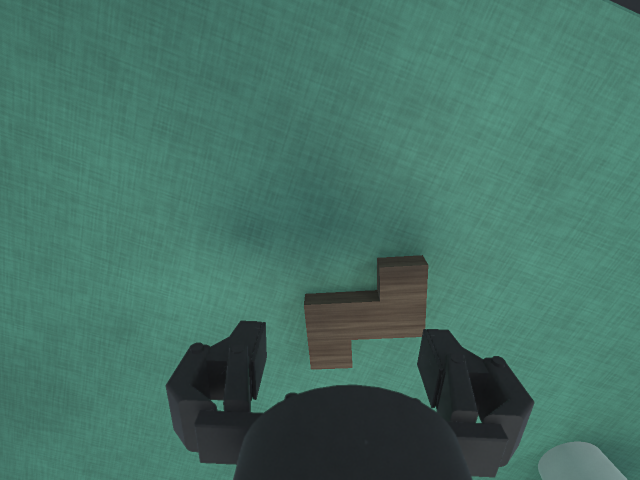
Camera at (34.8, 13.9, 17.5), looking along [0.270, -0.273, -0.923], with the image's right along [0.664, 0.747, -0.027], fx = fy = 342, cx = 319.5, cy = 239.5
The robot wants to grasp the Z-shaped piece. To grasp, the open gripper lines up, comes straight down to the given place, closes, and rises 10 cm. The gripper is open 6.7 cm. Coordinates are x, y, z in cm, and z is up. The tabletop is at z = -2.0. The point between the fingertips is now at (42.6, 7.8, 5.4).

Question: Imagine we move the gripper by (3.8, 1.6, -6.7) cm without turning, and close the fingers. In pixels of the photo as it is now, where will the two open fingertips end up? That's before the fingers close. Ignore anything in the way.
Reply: (344, 294) and (450, 299)

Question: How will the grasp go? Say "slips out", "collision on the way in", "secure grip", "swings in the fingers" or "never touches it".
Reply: collision on the way in

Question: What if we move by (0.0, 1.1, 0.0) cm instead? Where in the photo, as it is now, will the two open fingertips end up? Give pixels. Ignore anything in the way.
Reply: (284, 326) and (440, 333)

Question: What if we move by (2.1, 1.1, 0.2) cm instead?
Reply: (316, 359) and (469, 366)
